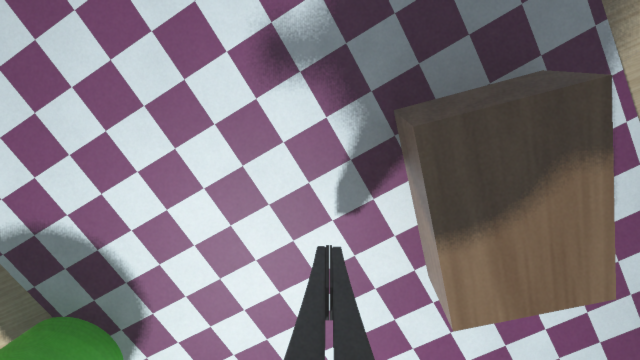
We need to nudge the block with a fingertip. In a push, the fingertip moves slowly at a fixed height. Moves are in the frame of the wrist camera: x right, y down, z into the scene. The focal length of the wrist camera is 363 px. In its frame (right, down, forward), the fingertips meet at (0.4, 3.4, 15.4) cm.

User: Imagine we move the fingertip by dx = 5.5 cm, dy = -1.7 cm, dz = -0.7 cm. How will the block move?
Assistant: It slides along with almost no turn.

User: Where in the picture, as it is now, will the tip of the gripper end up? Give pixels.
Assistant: (464, 220)

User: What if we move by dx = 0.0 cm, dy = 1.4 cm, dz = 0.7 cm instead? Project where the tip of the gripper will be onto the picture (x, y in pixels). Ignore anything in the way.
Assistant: (328, 288)
